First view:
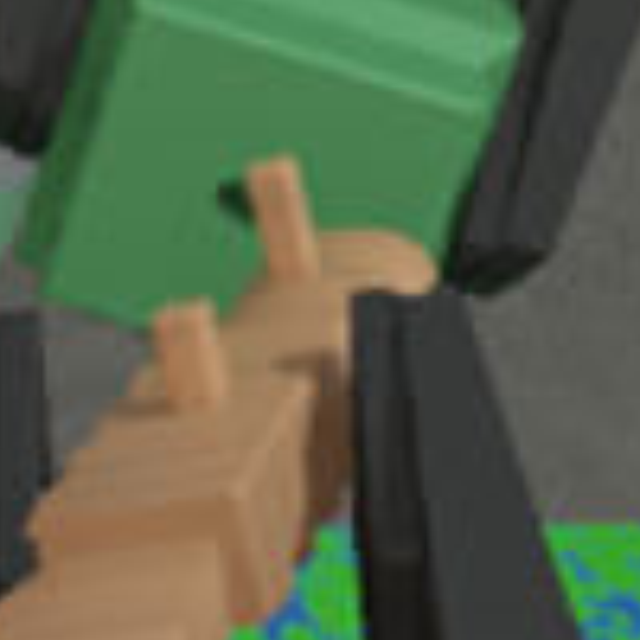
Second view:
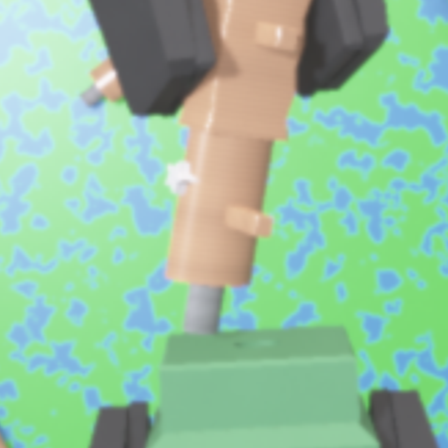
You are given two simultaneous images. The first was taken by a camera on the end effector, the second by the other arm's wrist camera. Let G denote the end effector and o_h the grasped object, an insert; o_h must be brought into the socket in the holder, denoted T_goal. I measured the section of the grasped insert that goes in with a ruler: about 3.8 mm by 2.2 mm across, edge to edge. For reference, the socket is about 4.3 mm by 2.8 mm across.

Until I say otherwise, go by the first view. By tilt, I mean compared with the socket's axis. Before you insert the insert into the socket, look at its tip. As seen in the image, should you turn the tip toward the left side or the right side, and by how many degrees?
The left side, 11 degrees
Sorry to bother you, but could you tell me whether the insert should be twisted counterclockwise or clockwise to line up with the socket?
Clockwise
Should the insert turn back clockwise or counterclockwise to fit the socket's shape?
clockwise
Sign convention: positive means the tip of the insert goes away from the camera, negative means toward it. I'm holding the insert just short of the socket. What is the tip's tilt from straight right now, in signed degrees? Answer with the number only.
3
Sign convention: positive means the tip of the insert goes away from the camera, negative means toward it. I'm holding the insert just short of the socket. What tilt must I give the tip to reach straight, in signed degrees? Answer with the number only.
-3
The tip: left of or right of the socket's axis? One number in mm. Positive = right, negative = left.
5.1
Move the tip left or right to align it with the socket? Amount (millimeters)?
5.1 mm left
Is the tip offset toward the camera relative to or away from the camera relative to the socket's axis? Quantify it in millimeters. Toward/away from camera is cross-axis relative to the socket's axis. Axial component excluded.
1.5 mm away
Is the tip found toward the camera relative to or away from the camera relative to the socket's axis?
Away
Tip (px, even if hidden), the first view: (362, 253)
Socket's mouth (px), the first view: (258, 205)
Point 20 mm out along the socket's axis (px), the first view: (240, 376)
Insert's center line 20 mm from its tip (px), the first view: (264, 396)
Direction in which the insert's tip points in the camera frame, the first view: [0.22, -0.12, 0.97]
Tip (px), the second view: (200, 331)
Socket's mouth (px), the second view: (257, 343)
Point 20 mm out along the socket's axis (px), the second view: (248, 128)
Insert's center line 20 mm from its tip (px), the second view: (235, 119)
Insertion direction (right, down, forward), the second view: [0.04, 1.00, 0.02]
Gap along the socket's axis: 1.4 mm
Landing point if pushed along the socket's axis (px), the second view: (200, 346)
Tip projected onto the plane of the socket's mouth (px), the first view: (362, 242)
